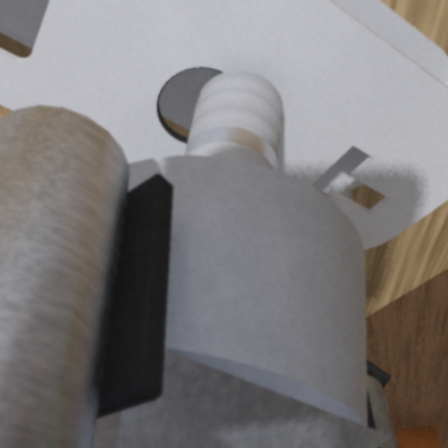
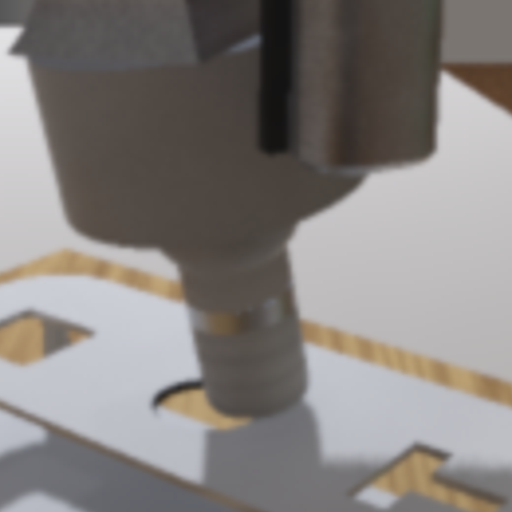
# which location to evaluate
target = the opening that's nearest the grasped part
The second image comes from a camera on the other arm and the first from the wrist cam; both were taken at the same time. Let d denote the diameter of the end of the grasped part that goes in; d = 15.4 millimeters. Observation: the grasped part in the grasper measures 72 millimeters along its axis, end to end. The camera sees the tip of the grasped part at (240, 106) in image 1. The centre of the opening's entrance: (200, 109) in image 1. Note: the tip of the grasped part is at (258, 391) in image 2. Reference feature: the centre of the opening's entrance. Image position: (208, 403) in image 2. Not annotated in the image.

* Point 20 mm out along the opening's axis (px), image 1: (200, 182)
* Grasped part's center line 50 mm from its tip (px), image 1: (193, 366)
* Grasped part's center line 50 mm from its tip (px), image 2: (194, 62)
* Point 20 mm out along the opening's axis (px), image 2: (206, 274)
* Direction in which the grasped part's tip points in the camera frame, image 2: [0.17, 0.85, 0.50]
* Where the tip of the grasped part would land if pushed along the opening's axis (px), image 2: (258, 400)
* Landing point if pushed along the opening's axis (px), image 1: (239, 101)
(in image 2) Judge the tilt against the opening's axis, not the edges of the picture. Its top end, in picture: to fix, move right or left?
right
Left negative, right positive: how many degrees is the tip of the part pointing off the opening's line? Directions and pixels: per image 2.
9.8°
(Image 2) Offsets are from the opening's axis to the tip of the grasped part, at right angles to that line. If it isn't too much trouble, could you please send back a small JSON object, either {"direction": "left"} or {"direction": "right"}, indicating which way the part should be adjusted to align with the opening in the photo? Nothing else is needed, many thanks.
{"direction": "left"}
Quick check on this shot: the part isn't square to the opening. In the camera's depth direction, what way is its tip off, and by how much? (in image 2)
Away from the camera, 5.4°
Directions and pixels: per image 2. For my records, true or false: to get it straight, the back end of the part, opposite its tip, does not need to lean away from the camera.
False
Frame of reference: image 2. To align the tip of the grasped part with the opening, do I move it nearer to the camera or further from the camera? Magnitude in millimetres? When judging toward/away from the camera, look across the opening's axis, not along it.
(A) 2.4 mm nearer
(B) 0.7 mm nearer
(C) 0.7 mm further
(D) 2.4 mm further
B
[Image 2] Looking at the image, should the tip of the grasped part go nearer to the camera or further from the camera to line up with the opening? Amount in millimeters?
Nearer, 0.7 mm
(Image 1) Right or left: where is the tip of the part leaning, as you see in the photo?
right
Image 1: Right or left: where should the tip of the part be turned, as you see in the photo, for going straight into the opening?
left
